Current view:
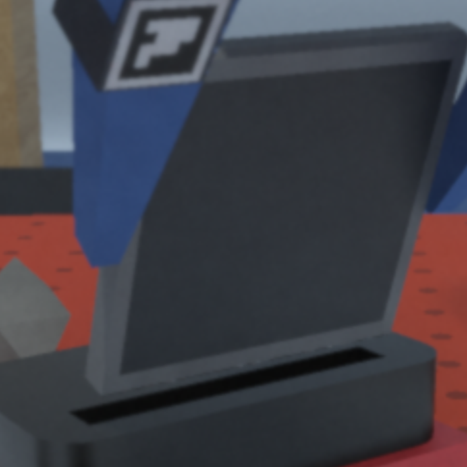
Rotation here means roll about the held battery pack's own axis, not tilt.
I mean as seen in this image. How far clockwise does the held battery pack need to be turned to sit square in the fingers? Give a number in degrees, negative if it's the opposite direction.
2
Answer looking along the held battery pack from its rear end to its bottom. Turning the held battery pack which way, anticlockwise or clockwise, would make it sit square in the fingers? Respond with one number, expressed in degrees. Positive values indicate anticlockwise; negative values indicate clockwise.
-2
